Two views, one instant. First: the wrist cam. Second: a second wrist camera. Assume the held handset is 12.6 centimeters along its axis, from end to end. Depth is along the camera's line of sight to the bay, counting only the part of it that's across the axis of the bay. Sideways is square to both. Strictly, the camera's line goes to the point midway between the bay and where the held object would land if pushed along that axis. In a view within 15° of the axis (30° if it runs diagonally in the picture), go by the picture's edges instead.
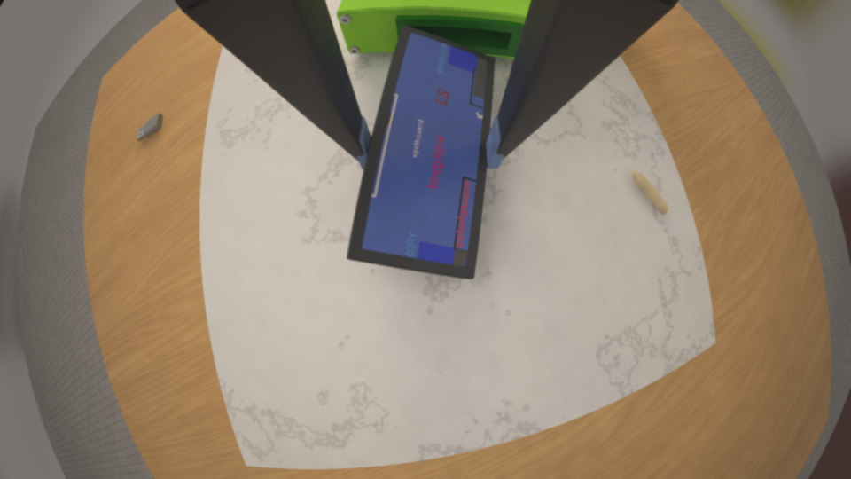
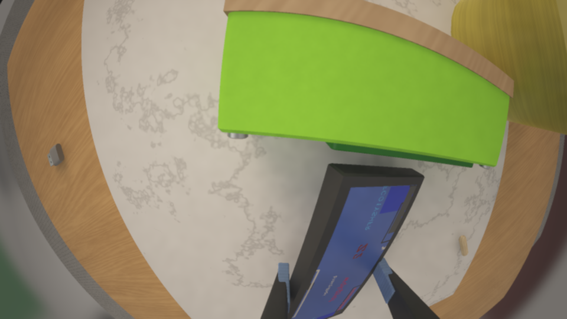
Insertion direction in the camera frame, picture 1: [0.05, -0.98, 0.18]
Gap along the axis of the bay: 0.91 cm
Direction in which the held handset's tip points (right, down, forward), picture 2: [0.20, -0.92, -0.34]
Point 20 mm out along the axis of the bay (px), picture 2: [392, 193]
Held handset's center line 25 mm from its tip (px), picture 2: [366, 218]
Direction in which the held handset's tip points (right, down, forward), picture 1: [0.14, -0.98, 0.14]
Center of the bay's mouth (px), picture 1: [459, 36]
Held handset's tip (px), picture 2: [386, 170]
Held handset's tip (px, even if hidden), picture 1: [447, 45]
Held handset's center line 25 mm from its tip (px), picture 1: [442, 76]
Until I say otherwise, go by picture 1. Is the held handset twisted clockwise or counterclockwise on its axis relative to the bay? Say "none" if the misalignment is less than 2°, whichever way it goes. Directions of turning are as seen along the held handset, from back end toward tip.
Clockwise
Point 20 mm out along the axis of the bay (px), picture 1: [459, 59]
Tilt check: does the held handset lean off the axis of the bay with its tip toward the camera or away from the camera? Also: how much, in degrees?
Toward, 2°
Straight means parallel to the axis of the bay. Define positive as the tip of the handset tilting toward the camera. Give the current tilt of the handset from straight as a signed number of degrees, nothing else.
2
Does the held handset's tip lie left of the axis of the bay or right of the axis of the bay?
Left
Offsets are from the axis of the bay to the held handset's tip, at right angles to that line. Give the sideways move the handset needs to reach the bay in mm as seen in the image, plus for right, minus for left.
+6.5 mm
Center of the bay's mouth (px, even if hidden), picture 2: [403, 151]
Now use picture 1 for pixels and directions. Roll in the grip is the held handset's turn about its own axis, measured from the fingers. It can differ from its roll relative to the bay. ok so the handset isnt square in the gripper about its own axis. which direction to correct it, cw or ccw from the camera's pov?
ccw
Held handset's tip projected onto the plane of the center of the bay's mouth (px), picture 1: [448, 35]
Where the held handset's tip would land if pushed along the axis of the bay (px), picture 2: [391, 149]
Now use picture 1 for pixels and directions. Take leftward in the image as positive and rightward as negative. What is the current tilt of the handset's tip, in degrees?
-6°
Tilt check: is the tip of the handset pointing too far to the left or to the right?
right
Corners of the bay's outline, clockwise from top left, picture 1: [407, 26], [512, 33], [507, 49], [408, 43]
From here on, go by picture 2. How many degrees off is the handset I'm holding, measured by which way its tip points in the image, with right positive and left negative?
6°
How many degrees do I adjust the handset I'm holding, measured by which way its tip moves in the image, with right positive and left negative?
-6°
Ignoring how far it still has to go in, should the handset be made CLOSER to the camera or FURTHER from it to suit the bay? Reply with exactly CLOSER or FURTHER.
FURTHER
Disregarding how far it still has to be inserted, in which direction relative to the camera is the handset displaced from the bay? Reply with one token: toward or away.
toward
